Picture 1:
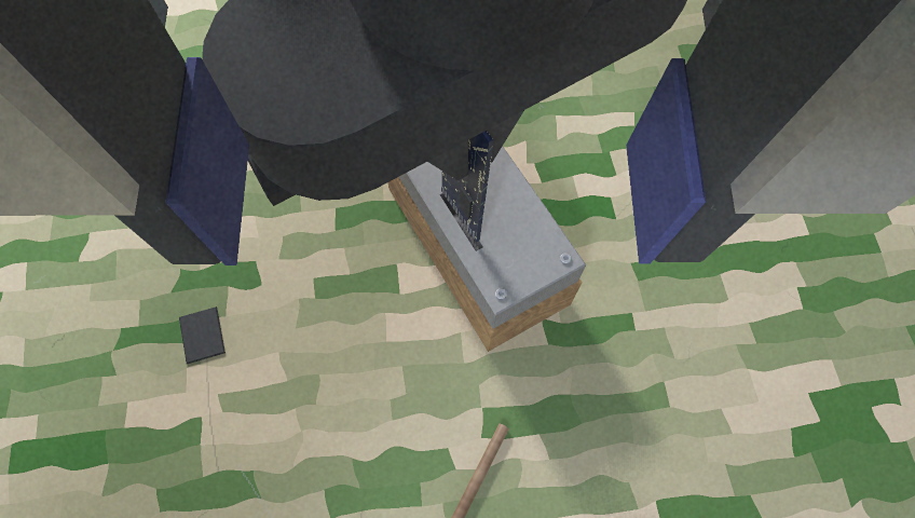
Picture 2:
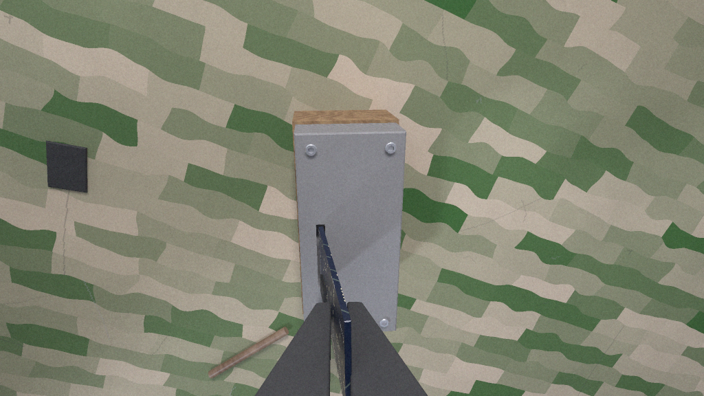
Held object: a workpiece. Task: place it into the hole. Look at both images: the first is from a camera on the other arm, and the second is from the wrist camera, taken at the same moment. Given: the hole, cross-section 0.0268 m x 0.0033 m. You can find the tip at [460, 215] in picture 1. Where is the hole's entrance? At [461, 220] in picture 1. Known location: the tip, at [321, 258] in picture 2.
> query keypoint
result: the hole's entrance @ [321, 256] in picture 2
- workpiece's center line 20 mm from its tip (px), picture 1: [462, 184]
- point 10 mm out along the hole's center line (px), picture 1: [461, 208]
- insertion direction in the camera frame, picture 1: [-0.01, 0.38, 0.92]
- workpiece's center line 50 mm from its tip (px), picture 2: [342, 345]
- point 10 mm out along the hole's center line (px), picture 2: [322, 270]
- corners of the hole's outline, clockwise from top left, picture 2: [315, 224], [324, 224], [326, 286], [318, 287]
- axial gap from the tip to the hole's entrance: 2.5 mm
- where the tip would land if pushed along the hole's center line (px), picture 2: [321, 254]
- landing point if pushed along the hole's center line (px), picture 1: [460, 218]
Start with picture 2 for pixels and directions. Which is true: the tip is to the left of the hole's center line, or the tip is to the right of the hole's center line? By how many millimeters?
right, 0.1 mm
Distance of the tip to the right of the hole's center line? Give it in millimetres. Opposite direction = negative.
0.1
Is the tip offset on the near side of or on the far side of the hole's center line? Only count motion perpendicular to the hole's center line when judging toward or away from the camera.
near side
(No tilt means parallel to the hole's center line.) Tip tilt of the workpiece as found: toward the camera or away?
As found, the tip is tilted 4° away from the camera.
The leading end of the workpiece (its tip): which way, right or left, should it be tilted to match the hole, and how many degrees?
Right, 4°
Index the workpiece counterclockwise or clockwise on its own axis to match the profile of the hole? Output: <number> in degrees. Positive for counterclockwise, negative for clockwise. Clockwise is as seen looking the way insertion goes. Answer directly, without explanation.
0
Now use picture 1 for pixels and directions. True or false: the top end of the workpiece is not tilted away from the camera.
False
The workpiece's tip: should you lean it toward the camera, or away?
away
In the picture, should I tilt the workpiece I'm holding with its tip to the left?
No
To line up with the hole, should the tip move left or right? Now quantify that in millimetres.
right, 0.4 mm
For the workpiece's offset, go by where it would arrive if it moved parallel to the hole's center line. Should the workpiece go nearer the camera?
Yes
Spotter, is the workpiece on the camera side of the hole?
No
